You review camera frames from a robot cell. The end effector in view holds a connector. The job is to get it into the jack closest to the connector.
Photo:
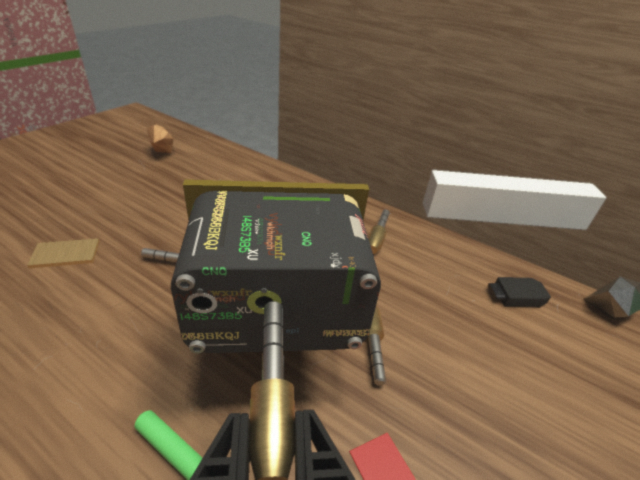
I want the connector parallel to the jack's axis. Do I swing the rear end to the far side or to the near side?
Near side

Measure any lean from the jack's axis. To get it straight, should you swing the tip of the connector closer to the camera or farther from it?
farther

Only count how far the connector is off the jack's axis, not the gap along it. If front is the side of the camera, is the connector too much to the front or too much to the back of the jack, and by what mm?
Too much to the front, 1.4 mm.

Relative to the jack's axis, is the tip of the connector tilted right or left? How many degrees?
0°
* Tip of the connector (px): (273, 305)
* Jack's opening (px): (264, 302)
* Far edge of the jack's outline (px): (264, 308)
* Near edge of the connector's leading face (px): (273, 301)
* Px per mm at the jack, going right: 2.9
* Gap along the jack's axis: 2.6 mm
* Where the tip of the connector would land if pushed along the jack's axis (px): (273, 299)
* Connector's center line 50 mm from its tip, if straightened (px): (272, 457)
